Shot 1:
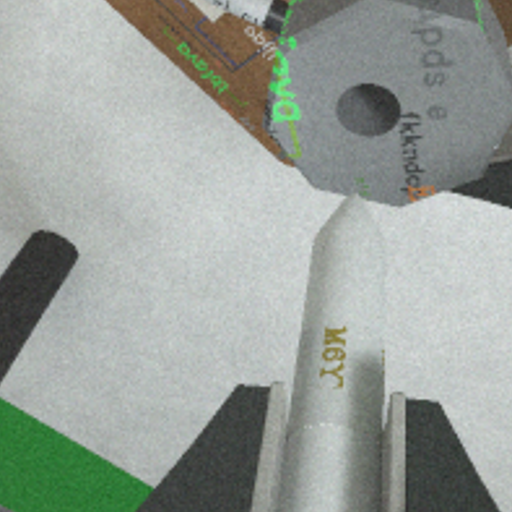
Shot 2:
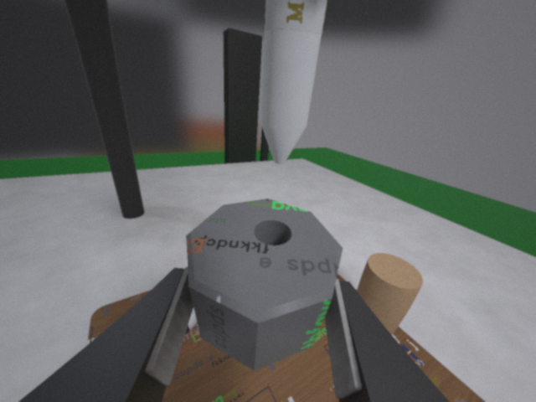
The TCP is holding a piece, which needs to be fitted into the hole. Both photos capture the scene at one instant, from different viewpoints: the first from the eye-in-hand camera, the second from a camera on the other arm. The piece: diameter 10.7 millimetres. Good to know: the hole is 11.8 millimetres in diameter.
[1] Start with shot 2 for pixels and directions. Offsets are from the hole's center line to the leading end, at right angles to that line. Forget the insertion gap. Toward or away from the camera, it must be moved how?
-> Toward the camera

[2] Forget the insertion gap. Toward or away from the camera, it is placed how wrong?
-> Too far away from the camera

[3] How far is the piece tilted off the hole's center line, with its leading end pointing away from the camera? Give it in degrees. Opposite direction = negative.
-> 0

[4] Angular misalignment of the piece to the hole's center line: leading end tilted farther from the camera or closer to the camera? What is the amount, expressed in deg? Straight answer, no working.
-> 0°

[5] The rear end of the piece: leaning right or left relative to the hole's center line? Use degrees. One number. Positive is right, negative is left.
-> 0
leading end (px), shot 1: [353, 200]
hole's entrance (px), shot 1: [368, 111]
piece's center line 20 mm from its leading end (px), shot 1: [345, 306]
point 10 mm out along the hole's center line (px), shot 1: [366, 146]
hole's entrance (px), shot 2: [272, 231]
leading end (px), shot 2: [279, 161]
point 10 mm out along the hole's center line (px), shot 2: [275, 205]
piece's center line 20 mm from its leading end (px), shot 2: [288, 71]
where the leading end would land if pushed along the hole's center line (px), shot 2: [272, 228]
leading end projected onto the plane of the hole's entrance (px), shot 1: [360, 112]
